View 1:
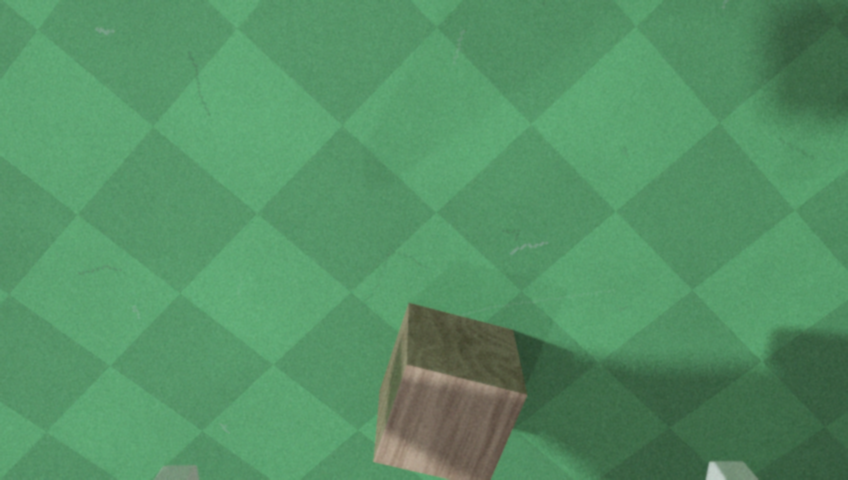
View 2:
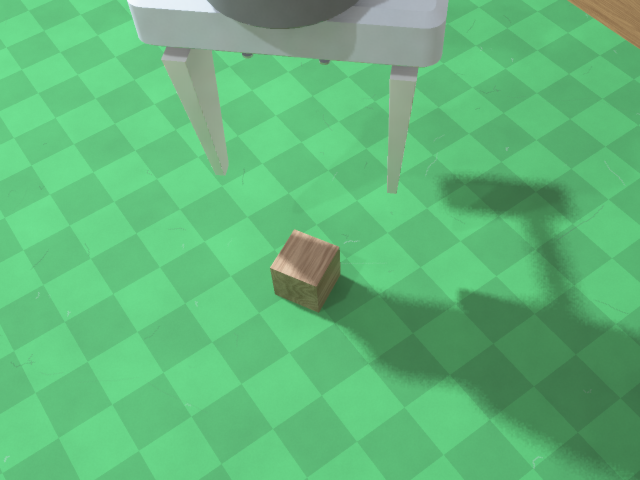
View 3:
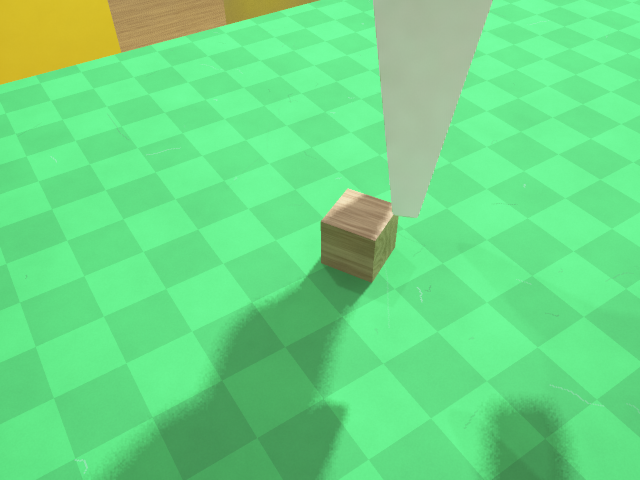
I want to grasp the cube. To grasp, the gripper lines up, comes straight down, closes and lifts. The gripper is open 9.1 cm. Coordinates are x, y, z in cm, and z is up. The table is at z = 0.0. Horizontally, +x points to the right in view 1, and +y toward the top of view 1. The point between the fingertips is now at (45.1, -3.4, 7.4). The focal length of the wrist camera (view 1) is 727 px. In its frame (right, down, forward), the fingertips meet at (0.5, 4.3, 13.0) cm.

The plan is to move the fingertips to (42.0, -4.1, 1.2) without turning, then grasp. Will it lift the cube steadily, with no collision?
No
